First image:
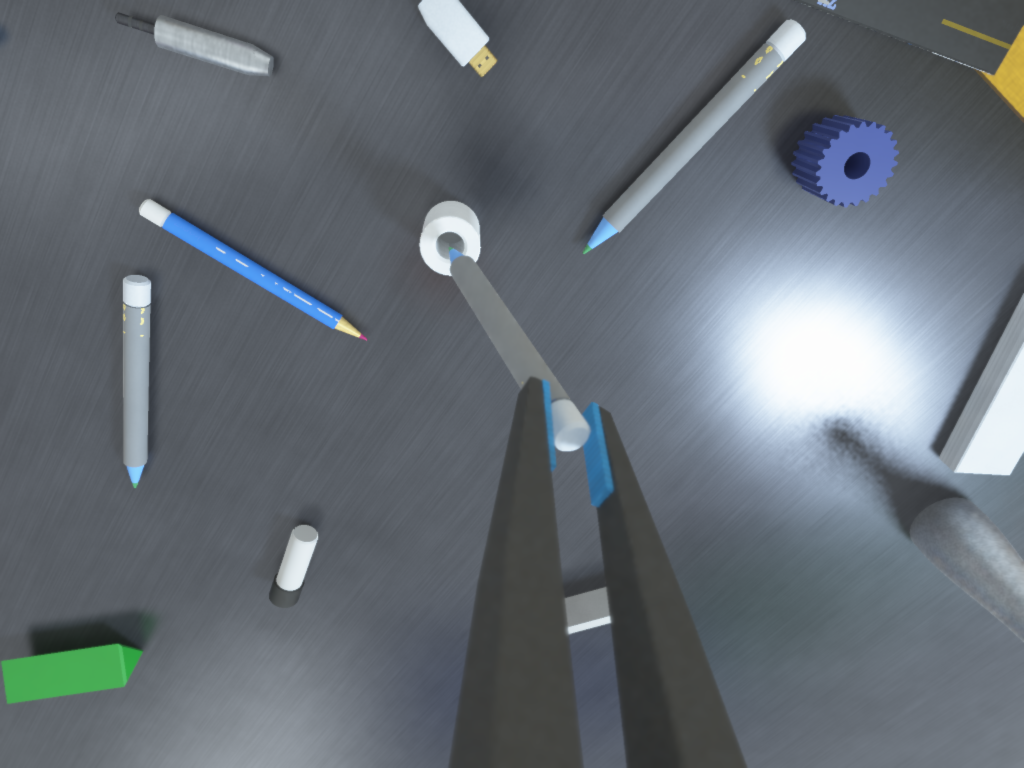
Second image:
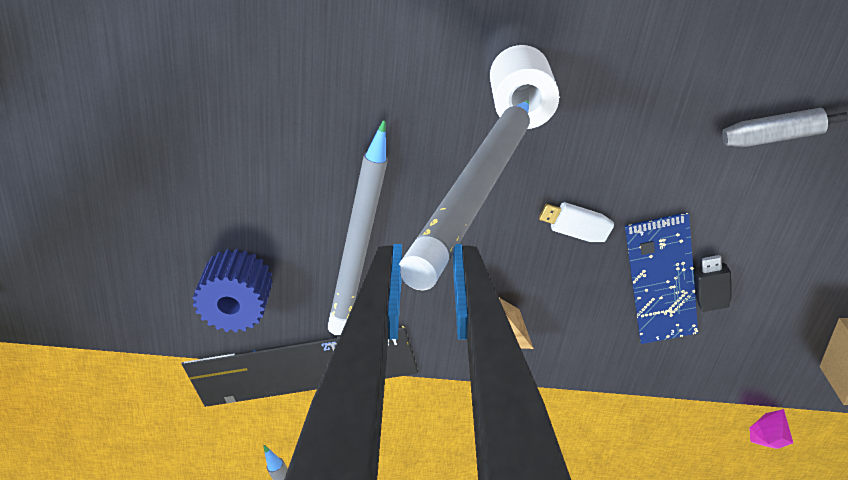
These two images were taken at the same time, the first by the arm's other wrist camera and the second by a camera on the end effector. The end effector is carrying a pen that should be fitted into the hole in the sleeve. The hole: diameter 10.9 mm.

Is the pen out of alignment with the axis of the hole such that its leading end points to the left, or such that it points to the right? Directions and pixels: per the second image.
right
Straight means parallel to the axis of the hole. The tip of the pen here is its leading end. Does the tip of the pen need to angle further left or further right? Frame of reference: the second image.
Further left
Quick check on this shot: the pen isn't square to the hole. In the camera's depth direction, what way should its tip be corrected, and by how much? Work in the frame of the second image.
Toward the camera, 7°
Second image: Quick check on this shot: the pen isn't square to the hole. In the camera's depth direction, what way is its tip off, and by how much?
Away from the camera, 7°
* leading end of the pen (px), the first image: [449, 247]
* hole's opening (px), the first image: [450, 246]
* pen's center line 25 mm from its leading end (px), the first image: [470, 279]
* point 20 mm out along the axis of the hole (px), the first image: [448, 263]
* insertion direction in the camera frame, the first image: [-0.06, -0.48, 0.87]
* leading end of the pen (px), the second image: [527, 101]
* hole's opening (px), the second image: [527, 100]
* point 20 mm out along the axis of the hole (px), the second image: [533, 124]
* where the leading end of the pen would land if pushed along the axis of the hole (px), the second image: [527, 99]
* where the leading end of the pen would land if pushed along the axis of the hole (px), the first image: [449, 246]
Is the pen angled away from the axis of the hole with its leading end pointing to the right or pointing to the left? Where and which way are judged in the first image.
left
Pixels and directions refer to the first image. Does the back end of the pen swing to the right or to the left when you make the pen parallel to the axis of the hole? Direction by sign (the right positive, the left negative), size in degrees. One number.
-19
